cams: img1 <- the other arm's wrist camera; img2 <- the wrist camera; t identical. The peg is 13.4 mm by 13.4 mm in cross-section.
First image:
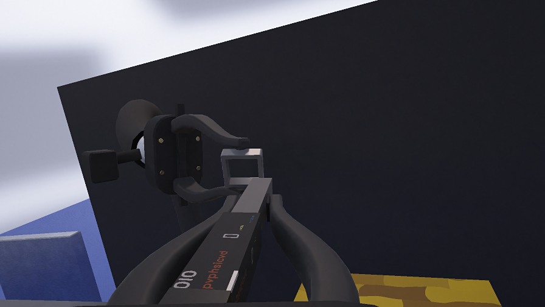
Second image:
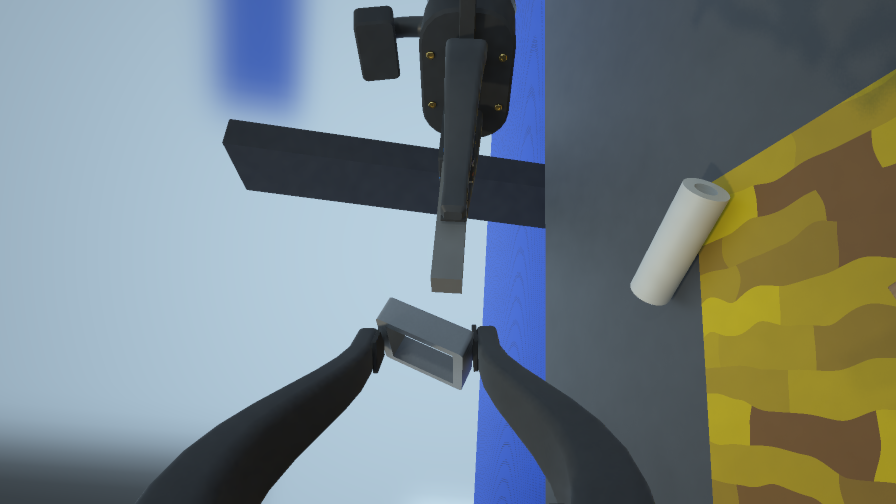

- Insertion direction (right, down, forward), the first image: [-0.11, 0.20, -0.97]
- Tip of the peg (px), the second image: (446,286)
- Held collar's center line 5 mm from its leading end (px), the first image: (243,168)
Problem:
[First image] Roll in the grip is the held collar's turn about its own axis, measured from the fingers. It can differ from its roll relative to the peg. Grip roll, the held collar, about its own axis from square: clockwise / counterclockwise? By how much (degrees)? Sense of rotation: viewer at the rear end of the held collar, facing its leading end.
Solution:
Clockwise, 1°
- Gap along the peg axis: 30 mm
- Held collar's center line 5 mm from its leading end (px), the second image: (426,345)
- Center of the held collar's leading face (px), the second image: (432,334)
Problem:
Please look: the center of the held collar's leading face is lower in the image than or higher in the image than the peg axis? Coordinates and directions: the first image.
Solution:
Higher
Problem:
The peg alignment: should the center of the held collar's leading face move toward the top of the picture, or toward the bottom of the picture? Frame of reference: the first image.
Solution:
Down
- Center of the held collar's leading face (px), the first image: (242,172)
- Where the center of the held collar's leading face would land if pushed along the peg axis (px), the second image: (439,262)
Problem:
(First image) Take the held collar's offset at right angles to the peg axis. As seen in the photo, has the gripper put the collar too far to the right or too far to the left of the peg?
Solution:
It has put it too far to the left.
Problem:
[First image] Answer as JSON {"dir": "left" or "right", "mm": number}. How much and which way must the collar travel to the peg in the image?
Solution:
{"dir": "right", "mm": 21}
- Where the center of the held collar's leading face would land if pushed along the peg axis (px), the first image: (233,183)
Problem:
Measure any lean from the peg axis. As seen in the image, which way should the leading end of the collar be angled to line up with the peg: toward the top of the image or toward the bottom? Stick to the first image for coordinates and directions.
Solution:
top
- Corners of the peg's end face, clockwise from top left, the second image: (430,277), (462,279), (461,293), (431,292)
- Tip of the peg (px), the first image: (262,187)
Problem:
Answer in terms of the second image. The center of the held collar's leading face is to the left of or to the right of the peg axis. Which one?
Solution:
Left
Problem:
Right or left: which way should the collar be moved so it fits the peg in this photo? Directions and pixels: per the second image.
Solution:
right
